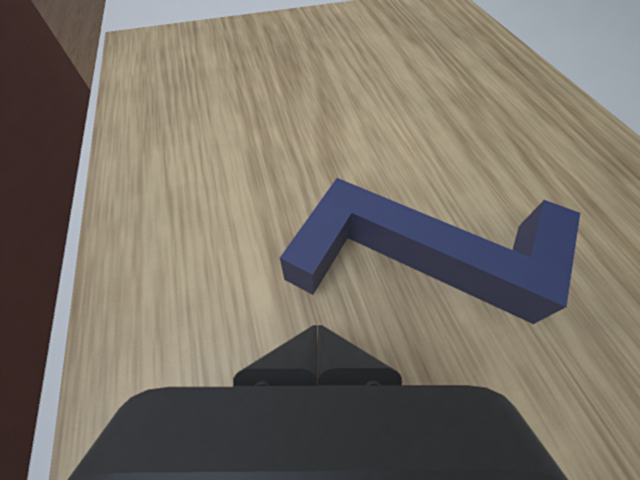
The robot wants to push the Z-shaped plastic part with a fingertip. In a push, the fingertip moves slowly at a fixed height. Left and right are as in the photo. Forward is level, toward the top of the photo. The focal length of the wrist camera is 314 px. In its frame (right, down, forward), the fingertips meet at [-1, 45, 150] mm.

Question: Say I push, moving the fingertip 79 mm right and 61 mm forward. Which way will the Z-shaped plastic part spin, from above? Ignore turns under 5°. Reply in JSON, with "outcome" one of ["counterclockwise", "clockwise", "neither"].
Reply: {"outcome": "neither"}

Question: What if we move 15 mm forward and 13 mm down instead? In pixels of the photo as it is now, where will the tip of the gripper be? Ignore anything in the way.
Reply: [317, 313]

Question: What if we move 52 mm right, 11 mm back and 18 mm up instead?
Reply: [443, 348]
